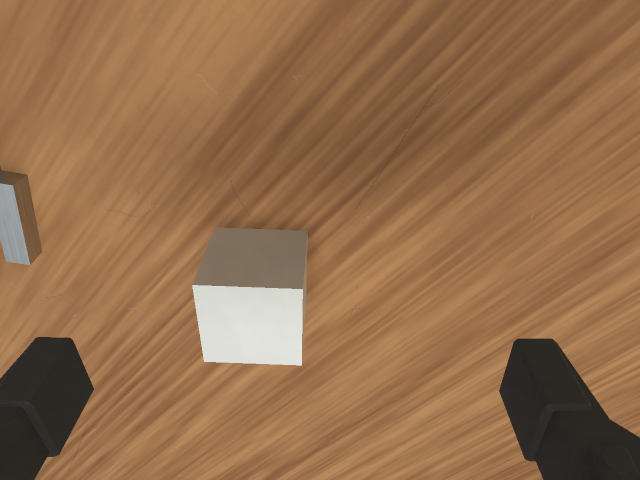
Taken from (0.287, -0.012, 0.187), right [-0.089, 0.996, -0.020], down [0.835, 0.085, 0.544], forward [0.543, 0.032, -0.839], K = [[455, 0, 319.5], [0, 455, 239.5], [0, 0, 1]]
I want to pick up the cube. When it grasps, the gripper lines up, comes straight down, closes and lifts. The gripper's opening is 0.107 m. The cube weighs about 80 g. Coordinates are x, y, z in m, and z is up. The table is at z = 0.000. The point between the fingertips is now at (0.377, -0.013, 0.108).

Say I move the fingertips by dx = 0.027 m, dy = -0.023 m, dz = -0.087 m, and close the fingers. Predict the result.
It's held firmly, and lifts cleanly.

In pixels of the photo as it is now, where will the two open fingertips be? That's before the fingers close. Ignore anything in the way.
(132, 250) and (372, 249)

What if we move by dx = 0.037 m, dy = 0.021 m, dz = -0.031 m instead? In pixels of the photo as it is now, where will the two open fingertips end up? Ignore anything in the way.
(202, 372) and (503, 373)
